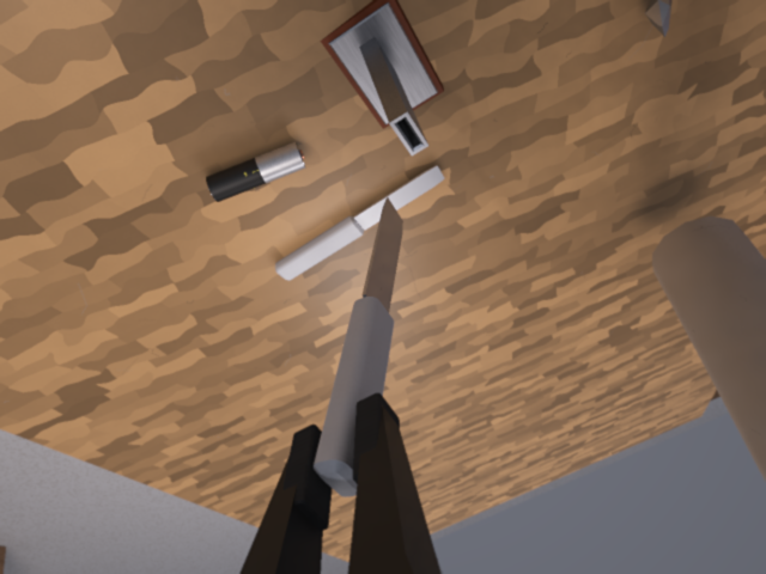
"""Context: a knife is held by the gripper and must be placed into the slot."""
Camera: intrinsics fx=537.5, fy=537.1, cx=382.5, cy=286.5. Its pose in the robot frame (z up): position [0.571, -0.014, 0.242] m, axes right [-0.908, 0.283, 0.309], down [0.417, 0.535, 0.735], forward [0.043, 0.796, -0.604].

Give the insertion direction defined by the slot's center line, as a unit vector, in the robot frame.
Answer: [-0.09, -0.02, -1.00]
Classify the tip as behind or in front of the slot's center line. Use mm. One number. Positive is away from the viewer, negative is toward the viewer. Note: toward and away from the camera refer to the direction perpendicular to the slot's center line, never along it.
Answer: 10
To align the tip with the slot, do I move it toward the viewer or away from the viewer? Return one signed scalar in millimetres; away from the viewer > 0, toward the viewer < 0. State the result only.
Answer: -10
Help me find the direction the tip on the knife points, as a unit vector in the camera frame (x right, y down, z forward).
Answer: [0.13, -0.66, 0.74]
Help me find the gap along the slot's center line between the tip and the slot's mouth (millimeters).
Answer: 27
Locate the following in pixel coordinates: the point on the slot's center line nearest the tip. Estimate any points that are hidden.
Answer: [427, 178]
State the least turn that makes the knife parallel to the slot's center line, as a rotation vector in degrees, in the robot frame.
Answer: [-17, -16, 2]
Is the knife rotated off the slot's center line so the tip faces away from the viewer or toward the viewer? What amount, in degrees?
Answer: 18.2 deg away
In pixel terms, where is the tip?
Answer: [395, 209]
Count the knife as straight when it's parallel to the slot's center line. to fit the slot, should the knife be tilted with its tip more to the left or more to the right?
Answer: left
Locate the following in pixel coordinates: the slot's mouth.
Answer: [409, 134]
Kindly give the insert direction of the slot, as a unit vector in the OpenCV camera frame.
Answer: [-0.23, -0.78, 0.58]
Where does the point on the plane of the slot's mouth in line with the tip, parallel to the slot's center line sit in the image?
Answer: [379, 165]
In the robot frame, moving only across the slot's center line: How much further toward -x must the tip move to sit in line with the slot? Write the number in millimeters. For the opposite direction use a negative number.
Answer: 16
